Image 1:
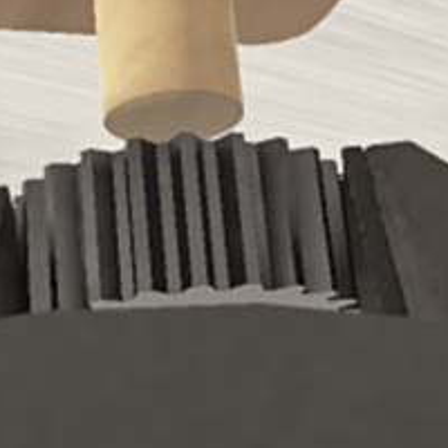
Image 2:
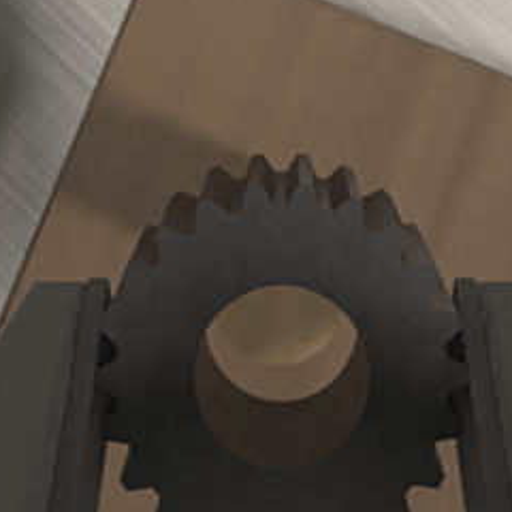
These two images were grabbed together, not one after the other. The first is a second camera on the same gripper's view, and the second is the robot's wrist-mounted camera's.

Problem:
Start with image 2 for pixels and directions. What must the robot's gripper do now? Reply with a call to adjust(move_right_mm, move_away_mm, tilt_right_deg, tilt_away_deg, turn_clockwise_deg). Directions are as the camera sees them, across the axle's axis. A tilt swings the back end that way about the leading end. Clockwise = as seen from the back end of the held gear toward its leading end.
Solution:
adjust(-0.2, 0.0, 0, 0, 0)
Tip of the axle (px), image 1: (174, 119)
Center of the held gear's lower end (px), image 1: (178, 194)
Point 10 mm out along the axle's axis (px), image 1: (184, 237)
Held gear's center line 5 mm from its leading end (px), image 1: (184, 255)
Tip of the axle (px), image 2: (279, 293)
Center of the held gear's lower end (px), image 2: (281, 320)
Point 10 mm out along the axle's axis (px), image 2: (279, 337)
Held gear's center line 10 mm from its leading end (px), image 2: (281, 371)
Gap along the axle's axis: 6.4 mm
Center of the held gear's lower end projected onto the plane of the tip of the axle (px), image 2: (281, 293)
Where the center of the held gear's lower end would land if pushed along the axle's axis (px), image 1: (172, 119)
